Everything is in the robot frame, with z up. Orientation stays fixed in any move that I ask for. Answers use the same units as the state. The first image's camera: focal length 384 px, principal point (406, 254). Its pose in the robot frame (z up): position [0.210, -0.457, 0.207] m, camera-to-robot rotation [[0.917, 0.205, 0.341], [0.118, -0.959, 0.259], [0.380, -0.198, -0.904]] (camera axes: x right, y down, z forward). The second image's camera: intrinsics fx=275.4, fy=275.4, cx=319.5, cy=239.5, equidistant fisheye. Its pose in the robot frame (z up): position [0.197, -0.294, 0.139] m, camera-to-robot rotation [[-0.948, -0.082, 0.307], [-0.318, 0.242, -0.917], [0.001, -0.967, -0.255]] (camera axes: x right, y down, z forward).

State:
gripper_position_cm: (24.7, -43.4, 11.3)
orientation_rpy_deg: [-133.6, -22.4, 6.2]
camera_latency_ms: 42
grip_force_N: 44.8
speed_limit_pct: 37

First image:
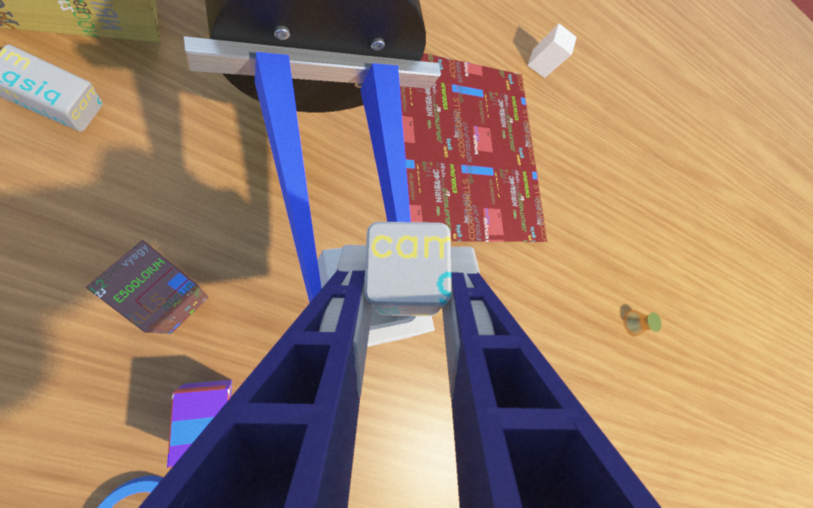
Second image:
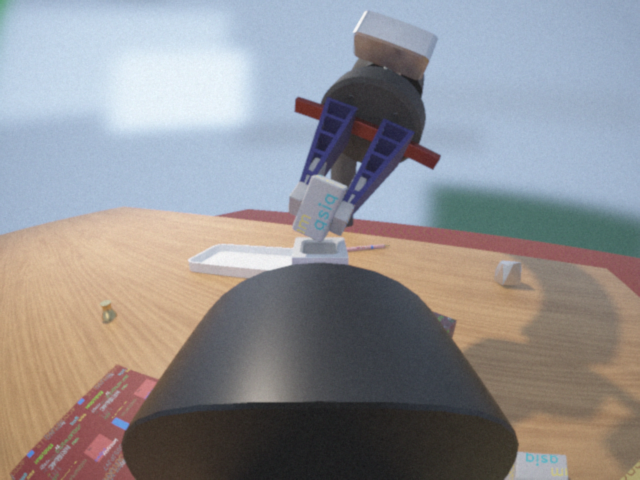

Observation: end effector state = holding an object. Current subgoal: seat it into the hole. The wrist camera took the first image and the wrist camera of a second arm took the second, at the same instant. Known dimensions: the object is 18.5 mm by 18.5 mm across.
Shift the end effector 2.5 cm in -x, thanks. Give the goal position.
(22.2, -43.4, 11.3)
